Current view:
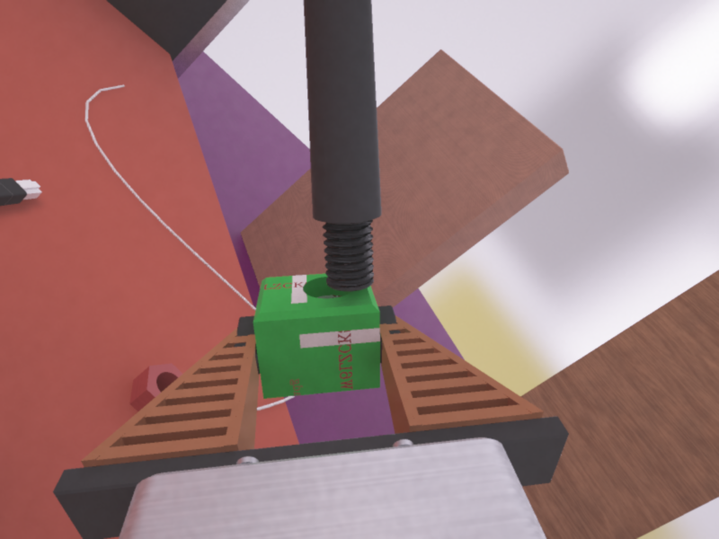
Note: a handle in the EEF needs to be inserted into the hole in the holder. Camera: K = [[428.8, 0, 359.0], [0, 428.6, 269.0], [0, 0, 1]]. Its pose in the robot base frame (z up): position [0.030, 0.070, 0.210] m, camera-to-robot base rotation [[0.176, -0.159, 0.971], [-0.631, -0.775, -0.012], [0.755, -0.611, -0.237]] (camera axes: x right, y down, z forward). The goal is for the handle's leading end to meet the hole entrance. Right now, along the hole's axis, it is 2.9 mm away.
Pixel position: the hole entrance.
(328, 286)

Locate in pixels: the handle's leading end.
(350, 282)

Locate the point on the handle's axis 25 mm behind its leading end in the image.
(346, 207)

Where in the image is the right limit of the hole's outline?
(354, 285)

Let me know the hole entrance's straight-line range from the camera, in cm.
14.5 cm

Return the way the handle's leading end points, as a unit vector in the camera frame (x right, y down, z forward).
[0.03, 0.94, 0.34]

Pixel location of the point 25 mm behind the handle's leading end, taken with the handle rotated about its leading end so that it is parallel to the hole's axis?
(347, 208)

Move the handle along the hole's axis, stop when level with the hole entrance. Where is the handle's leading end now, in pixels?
(350, 290)

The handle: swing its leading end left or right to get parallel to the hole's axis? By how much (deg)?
1 deg left

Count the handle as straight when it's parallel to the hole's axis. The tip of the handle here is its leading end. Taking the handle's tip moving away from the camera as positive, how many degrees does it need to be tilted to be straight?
3°

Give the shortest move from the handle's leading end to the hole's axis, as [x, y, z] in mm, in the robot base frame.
[2.0, 5.5, -5.6]

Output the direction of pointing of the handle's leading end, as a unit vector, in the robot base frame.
[0.19, -0.75, -0.63]

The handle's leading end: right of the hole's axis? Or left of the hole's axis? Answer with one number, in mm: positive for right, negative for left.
7

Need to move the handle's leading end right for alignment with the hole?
No

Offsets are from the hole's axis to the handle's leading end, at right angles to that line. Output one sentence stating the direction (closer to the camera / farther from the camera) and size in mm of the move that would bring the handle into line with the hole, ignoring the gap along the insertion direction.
Move it 4 mm farther from the camera.

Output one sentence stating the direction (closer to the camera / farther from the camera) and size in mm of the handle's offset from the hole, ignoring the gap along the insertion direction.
The handle is 4 mm closer to the camera.
